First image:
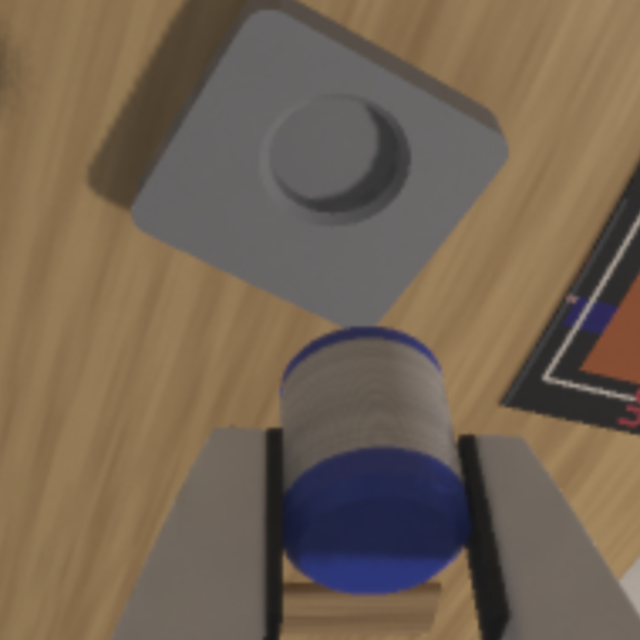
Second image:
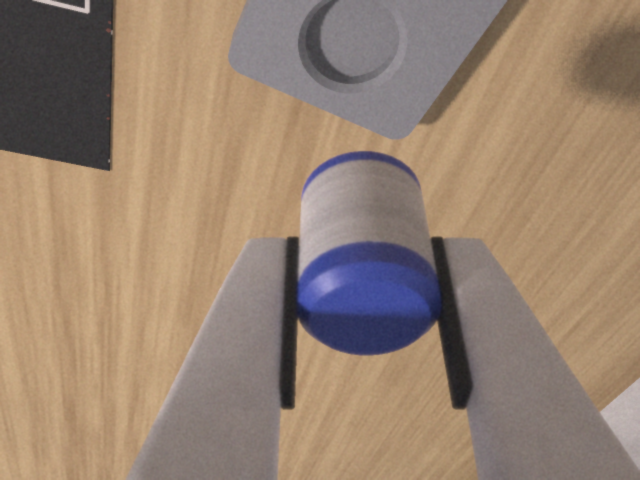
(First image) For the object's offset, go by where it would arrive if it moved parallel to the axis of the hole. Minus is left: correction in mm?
-1 mm
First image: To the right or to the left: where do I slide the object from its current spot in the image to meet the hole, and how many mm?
To the left, 1 mm
